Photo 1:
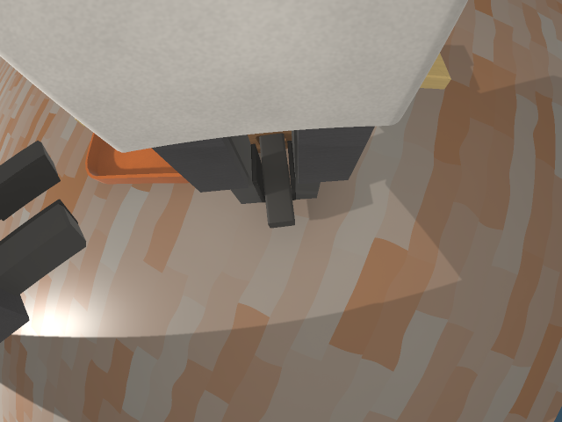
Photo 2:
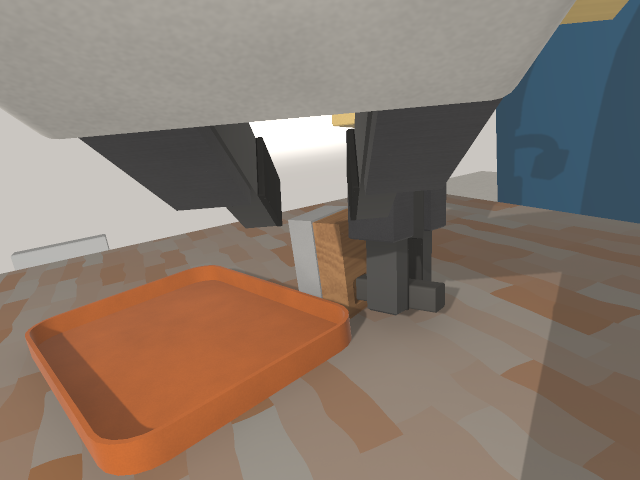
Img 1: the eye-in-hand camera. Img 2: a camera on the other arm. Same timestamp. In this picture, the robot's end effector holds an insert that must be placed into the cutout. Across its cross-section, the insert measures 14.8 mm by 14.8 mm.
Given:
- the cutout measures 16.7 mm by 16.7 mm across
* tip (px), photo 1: (272, 140)
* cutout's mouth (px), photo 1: (272, 140)
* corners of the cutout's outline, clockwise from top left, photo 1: (255, 136), (282, 132), (287, 144), (262, 148)
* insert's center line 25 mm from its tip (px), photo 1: (276, 177)
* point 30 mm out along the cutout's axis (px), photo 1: (275, 186)
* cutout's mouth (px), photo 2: (361, 288)
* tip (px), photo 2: (362, 286)
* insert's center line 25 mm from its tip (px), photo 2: (396, 291)
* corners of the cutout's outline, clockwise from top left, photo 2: (352, 281), (367, 272), (369, 295), (355, 305)
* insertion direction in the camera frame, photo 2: [-0.77, -0.07, 0.63]
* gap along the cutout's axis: 1 mm
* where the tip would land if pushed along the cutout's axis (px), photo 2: (361, 286)
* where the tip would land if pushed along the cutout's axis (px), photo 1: (272, 139)

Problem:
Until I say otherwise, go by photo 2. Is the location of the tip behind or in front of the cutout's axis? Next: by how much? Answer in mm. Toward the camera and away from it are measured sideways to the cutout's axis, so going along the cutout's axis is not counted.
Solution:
0 mm

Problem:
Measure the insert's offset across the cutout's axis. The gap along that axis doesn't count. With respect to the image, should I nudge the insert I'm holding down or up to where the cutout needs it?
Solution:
down

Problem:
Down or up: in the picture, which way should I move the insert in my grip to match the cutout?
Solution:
down

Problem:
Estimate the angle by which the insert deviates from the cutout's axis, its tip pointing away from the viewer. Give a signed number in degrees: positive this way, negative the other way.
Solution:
-2

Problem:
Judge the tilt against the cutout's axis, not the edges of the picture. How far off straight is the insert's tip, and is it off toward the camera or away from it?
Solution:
2°, toward the camera

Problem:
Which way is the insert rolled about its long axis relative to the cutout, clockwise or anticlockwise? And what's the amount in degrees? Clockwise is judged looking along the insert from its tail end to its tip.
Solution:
8° clockwise

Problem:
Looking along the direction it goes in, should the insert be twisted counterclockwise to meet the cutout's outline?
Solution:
Yes.

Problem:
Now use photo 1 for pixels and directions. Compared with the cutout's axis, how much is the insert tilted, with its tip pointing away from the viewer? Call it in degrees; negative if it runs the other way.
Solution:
1

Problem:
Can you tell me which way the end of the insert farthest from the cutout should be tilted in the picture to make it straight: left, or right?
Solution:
Left

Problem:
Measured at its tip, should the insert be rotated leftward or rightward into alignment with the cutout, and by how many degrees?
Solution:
Rightward, 3°
